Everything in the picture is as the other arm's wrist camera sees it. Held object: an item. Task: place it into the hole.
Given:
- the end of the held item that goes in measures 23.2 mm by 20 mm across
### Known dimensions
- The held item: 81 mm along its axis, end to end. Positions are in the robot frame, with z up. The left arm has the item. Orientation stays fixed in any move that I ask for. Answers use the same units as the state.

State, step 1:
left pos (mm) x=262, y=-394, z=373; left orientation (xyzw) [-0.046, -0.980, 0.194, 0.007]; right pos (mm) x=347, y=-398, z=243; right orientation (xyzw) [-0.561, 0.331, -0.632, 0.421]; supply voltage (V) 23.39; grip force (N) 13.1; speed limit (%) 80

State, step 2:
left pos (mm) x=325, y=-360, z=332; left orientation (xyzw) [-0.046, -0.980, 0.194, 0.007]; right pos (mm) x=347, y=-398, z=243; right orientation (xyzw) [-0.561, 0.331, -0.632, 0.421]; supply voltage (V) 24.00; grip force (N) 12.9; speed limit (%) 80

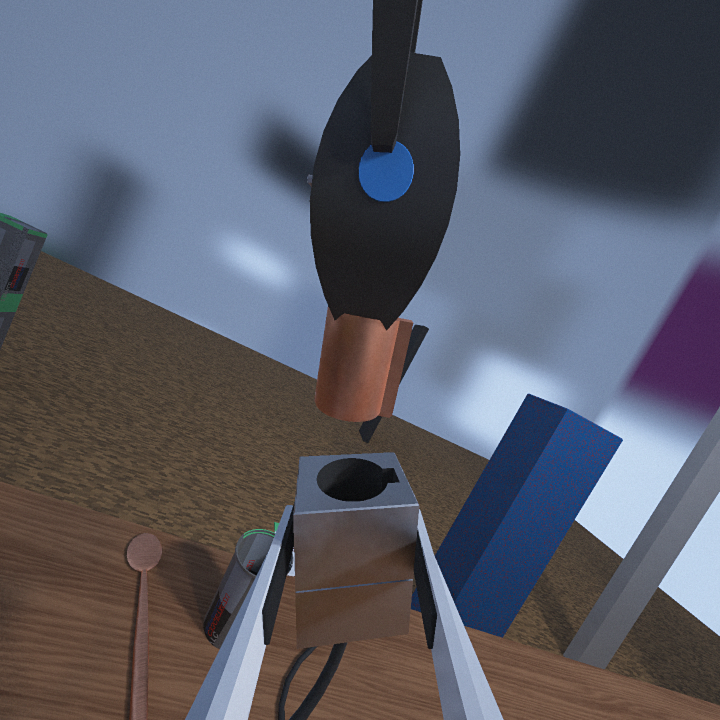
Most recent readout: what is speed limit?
80%
